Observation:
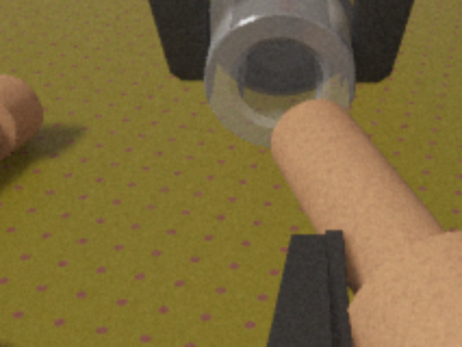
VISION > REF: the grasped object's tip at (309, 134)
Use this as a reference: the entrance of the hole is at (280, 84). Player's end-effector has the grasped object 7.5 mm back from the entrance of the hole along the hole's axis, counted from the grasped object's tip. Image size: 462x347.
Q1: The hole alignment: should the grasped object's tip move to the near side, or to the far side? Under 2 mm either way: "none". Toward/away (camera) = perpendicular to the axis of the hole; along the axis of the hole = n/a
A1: near side
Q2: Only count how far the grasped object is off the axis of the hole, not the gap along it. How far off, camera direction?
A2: 6 mm too far from the camera.
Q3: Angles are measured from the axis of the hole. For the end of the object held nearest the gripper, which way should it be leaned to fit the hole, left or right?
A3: left
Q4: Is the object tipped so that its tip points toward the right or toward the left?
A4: Its tip points toward the left.
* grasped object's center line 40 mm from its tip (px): (417, 288)
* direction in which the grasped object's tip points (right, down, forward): [-0.30, -0.46, 0.84]
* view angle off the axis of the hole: 26.3°
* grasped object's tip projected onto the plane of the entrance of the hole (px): (309, 113)
